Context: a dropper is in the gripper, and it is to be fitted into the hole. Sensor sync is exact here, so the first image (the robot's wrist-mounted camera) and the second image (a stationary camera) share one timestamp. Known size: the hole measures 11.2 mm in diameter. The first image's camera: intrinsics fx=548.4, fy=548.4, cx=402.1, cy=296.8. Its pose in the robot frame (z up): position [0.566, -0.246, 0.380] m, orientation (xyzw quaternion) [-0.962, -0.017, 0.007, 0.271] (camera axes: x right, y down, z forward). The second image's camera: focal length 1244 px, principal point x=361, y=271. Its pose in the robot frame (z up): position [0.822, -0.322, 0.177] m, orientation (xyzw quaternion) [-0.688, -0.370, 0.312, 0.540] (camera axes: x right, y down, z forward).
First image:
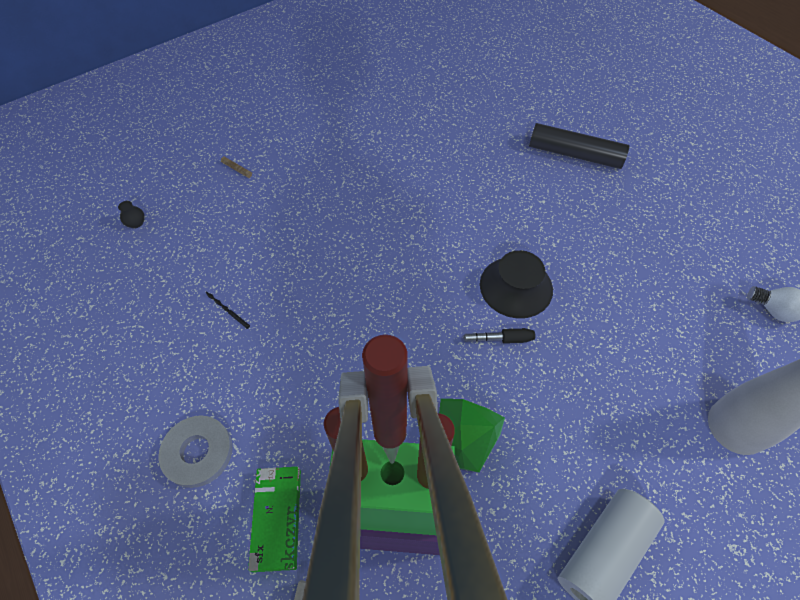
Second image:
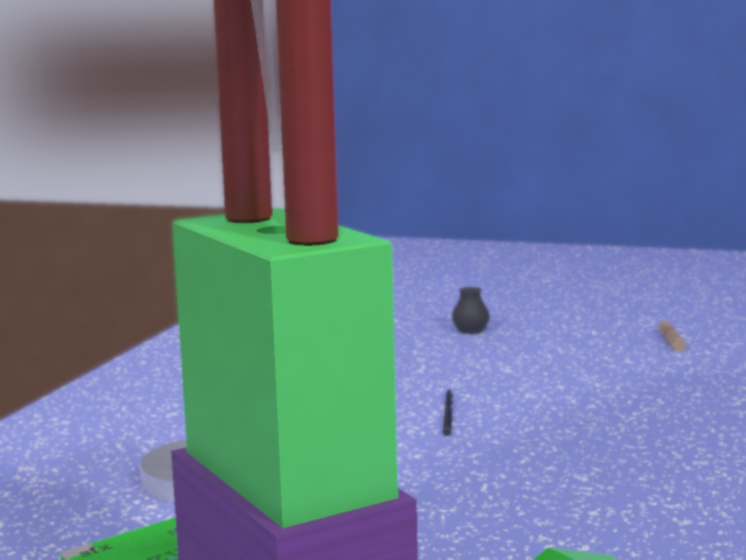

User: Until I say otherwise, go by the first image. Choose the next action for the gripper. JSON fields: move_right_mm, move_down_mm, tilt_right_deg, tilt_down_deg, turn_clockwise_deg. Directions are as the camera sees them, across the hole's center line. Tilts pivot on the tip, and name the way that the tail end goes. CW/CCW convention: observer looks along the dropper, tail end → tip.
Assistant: {"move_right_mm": -0.2, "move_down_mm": 0.3, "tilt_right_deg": 0, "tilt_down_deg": 0, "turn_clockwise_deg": 0}
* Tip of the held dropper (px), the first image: x=392, y=461
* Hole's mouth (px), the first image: x=392, y=472
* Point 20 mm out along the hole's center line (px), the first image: x=391, y=461
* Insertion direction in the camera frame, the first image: [0.00, 0.52, 0.85]
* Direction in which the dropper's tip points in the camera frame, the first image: [0.00, 0.52, 0.85]
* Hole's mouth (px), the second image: x=279, y=229
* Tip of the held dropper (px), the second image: x=277, y=150
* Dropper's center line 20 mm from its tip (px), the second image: x=273, y=66
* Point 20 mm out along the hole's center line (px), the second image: x=275, y=148
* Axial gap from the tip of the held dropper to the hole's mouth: 19.3 mm
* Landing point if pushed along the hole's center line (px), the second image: x=280, y=229
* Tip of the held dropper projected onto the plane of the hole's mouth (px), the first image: x=392, y=472
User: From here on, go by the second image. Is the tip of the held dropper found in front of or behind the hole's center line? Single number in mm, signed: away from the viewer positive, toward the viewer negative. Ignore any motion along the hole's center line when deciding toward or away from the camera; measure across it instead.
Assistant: 0.0
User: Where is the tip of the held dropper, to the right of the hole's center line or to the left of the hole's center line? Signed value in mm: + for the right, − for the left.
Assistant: 0.4
